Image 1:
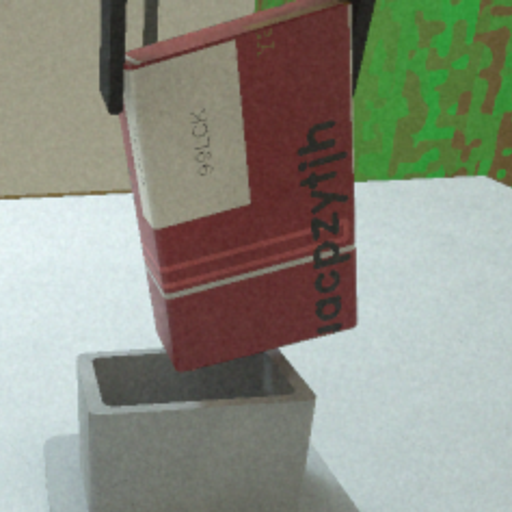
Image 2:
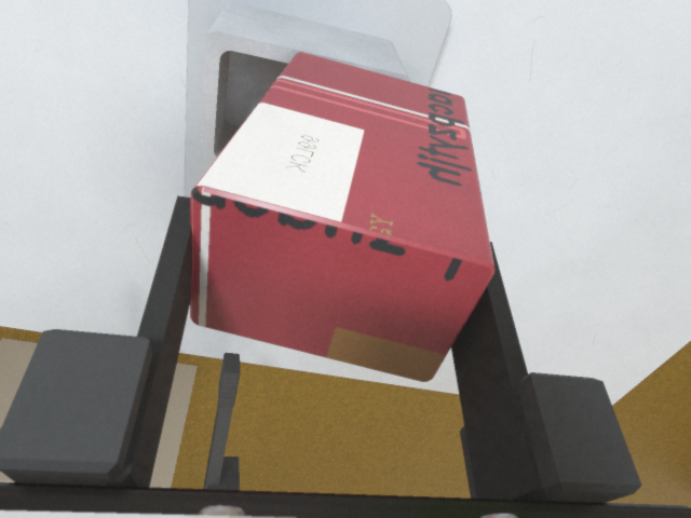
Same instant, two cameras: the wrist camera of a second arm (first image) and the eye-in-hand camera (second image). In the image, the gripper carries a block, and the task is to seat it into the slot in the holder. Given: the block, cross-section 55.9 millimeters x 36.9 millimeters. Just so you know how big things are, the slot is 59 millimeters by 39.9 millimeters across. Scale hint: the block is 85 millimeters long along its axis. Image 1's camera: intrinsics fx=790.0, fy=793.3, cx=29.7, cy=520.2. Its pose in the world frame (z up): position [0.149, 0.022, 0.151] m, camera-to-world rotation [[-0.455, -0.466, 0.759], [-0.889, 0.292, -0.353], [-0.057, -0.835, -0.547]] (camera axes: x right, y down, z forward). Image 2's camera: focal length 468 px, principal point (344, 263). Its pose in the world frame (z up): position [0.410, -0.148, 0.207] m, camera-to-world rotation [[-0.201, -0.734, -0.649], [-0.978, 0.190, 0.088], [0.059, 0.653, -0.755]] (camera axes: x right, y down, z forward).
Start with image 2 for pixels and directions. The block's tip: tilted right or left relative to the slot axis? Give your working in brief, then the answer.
Tip at (367, 127)
50 mm back along its center line: (348, 205)
If it were straight, that would be at (386, 211)
The difference has a component of 36.9 px left
At about 3.89 px/mm, that's 36.9 / 3.89 = 9.5 mm
Its tail end leans asin(9.5 / 50) = 11° that way, so its tip points right
Answer: Right

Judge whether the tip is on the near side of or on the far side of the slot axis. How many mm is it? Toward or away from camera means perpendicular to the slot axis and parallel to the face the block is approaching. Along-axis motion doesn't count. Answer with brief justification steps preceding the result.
Image 2: tip at (367, 127), slot at (300, 124)
Image 1: tip at (250, 330), slot at (187, 374)
Let g be the gap along the axis, d the offset away from image 2's camera, and s the offset to the right in image 2
s ≈ 23.0 mm
In image 2 it looks -0.2 mm out along the axis: 0.41 g + 0.9 d - 0.15 s = -0.2
In image 1 it looks 14.6 mm out along the axis: 0.92 g - 0.34 d + 0.2 s = 14.6
Solving: g = 10.4 mm, d = -1.1 mm
Answer: Near side, 1.1 mm

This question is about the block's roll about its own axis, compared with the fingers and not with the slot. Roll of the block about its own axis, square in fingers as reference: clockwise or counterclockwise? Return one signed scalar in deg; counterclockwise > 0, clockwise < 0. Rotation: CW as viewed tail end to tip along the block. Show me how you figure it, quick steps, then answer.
Across its tip, its midline runs from (289, 106) to (444, 148)
Square in the fingers, that would run from (289, 106) to (444, 148)
So it's rolled about 0°
Answer: 0

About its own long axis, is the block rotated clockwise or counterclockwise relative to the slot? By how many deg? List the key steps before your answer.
Across its tip, its midline runs from (289, 106) to (444, 148)
Matched to the slot, that would run from (289, 104) to (444, 149)
So it's rolled about 1° counterclockwise
Answer: Counterclockwise, 1°

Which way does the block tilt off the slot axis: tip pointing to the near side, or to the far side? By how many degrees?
Far side, 3°

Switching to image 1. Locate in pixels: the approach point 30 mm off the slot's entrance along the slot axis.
(193, 281)

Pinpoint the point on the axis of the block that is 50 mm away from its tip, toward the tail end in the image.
(234, 168)

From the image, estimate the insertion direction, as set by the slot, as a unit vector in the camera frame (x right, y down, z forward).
[0.06, 0.83, 0.55]

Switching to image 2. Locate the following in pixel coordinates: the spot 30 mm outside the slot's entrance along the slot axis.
(299, 166)

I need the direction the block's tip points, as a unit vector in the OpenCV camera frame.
[0.13, -0.63, 0.77]

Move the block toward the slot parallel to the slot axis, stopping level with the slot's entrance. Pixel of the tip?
(364, 114)

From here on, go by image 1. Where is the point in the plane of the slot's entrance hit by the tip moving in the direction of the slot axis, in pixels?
(247, 360)
